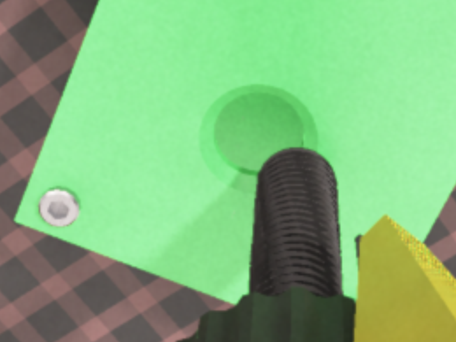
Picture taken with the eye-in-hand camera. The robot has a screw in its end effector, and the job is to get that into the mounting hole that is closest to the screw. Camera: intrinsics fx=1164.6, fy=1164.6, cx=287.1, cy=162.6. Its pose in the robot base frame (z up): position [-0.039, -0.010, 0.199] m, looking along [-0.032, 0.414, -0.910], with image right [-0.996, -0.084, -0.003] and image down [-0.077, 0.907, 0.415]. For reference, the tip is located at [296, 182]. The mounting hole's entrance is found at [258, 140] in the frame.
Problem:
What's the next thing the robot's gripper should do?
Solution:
Shift the screw 5.8 mm left and 5.1 mm toward the camera. Then slide it straight in.
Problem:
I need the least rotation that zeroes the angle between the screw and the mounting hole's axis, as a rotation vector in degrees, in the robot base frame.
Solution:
[0, -1, 0]
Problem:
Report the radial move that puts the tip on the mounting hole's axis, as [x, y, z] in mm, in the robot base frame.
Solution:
[6.1, -4.7, 0.0]
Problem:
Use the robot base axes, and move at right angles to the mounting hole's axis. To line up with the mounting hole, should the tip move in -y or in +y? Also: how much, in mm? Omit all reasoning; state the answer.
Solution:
-y, 4.7 mm
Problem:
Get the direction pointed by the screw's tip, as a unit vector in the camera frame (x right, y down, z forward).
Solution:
[0.01, -0.42, 0.91]
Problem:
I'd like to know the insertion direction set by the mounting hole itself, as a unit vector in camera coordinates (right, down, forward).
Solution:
[0.00, -0.41, 0.91]
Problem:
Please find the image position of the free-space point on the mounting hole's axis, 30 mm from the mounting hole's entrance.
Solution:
[252, 236]
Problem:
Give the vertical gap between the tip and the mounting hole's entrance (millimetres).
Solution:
3.3 mm
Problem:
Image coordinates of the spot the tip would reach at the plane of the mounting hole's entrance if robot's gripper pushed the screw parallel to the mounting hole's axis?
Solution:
[296, 172]
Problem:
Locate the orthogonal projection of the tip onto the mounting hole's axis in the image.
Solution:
[257, 149]
